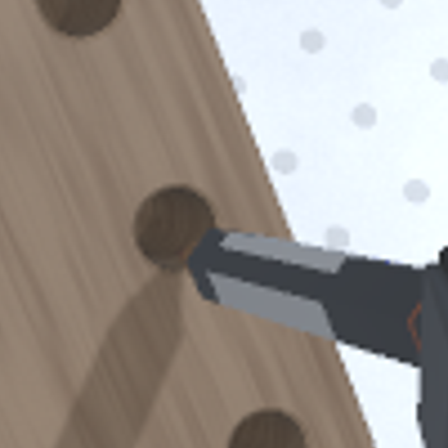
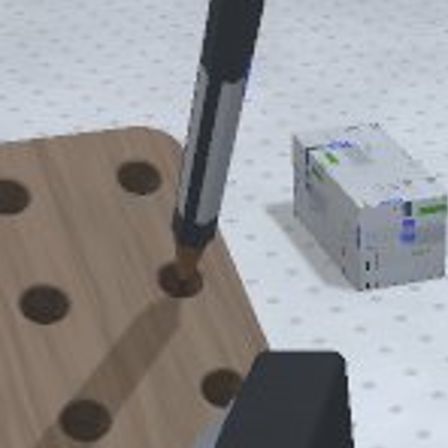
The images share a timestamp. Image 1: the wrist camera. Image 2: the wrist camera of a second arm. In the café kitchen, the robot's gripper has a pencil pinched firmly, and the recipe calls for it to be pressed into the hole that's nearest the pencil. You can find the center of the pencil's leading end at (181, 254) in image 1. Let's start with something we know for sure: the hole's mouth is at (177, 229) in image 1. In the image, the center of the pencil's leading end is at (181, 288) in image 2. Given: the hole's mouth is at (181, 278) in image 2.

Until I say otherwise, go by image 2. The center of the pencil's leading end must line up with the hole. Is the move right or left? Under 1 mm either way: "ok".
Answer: ok
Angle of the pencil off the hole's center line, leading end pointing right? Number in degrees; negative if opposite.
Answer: -1.0
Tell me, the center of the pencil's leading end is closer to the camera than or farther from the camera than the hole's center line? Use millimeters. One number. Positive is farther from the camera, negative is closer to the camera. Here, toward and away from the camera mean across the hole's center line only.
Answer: -3
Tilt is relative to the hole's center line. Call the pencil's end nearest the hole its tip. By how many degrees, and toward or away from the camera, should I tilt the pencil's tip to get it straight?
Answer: 1.6 degrees, away from the camera.
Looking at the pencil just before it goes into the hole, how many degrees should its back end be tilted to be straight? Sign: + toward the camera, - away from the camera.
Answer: +1.6°
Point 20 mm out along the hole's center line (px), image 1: (212, 242)
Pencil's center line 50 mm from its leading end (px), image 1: (286, 281)
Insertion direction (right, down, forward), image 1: [-0.28, -0.20, 0.94]
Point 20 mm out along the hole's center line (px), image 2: (188, 231)
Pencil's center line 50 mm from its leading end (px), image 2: (207, 157)
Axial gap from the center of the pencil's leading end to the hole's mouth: 0 mm
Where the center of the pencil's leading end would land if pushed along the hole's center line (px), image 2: (181, 289)
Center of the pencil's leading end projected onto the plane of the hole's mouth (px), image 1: (180, 254)
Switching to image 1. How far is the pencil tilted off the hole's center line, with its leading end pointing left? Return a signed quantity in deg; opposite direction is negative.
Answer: +1.1
